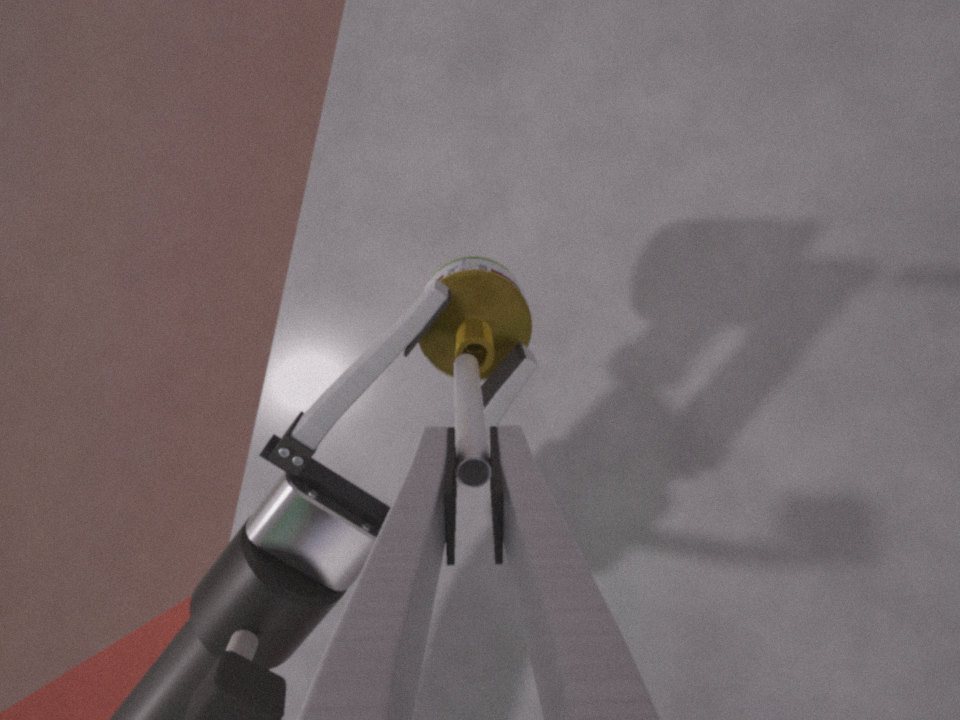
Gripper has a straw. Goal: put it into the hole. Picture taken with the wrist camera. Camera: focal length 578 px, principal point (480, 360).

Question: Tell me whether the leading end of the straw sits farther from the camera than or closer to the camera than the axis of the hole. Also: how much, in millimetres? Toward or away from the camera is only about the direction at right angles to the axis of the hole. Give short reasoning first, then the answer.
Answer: Tip at (466, 365), hole at (475, 356)
Gap along the axis ≈ 12.0 mm
Pushed straight in, it lands at (466, 355)
Its miss has a component of 0.3 px closer to the camera
Scale that way ≈ 2.06 px/mm
Offset = 0.3 / 2.06 = 0.1 mm
Answer: Closer, 0.1 mm

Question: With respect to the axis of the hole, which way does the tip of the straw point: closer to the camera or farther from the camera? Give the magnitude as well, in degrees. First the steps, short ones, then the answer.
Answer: Tip at (466, 365)
50 mm back along its center line: (469, 416)
If it were straight, that would be at (465, 414)
The difference has a component of 1.7 px farther from the camera
At about 2.54 px/mm, that's 1.7 / 2.54 = 0.7 mm
Its rear end leans asin(0.7 / 50) = 1° that way, so its tip points closer to the camera
Answer: Closer, 1°

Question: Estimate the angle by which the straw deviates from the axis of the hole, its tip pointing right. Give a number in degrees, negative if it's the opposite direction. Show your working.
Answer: Tip at (466, 365)
50 mm back along its center line: (469, 416)
If it were straight, that would be at (465, 414)
The difference has a component of 4.0 px right
At about 2.8 px/mm, that's 4.0 / 2.8 = 1.4 mm
Its rear end leans asin(1.4 / 50) = 2° that way, so its tip points left
Answer: -2

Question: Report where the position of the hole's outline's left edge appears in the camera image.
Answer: (461, 356)

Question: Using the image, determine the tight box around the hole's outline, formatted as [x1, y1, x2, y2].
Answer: [461, 343, 488, 368]

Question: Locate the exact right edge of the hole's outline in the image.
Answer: (488, 355)

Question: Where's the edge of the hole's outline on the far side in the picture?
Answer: (475, 368)

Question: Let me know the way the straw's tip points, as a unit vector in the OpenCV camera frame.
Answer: [-0.05, -0.36, 0.93]
